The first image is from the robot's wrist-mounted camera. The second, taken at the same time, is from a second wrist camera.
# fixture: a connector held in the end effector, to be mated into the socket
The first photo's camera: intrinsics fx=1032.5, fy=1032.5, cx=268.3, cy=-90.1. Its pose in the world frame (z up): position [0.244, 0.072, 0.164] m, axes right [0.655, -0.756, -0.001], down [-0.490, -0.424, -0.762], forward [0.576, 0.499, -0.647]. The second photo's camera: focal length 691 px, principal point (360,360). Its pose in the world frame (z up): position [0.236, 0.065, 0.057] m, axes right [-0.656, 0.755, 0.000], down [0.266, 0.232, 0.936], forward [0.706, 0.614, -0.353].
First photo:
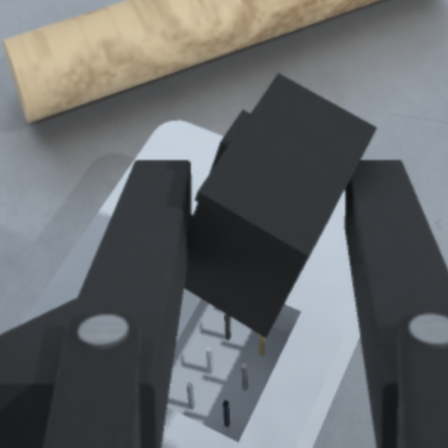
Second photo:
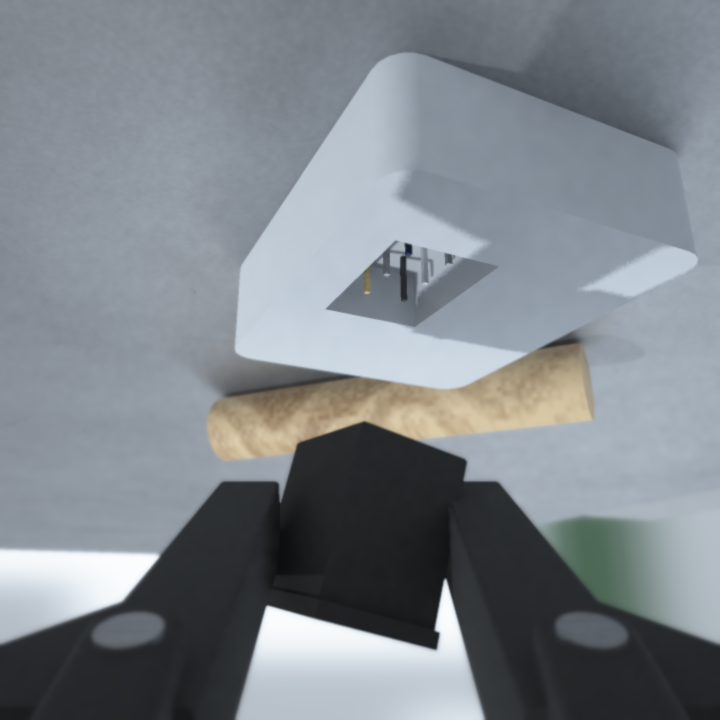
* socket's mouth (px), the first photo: (226,352)
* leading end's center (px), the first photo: (252,249)
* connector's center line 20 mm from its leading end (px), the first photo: (288,165)
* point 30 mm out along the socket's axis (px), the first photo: (219,240)
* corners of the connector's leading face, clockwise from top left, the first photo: (241,171), (328,221), (265,339), (170,281)
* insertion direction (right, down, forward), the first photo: [0.00, 0.76, 0.65]
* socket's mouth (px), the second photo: (406,289)
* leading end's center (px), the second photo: (376,449)
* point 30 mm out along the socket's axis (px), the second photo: (412,514)
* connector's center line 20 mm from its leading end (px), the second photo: (338,608)
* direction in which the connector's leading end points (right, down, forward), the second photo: [0.24, -0.91, 0.35]
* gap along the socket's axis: 21 mm
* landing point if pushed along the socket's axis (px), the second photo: (375,302)
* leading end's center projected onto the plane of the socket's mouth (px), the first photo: (254,326)
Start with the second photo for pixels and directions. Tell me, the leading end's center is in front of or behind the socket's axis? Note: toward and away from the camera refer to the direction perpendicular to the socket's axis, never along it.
behind
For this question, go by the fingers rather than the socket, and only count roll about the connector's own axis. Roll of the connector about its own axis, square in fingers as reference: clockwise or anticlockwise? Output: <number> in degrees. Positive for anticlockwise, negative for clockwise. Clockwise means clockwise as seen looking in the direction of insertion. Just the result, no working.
-26.5
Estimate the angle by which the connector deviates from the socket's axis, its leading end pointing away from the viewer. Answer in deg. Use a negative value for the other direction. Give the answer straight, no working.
+0.9
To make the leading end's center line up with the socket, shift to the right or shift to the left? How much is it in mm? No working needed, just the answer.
right, 4 mm
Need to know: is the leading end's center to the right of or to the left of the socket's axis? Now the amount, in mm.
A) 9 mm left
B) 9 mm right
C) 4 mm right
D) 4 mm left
D
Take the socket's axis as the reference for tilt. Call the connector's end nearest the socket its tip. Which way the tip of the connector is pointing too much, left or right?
It points too much to the right.
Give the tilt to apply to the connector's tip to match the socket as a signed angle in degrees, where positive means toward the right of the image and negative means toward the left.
-13.6°
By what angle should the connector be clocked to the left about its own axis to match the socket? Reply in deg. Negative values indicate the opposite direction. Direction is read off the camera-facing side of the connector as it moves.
+0.8
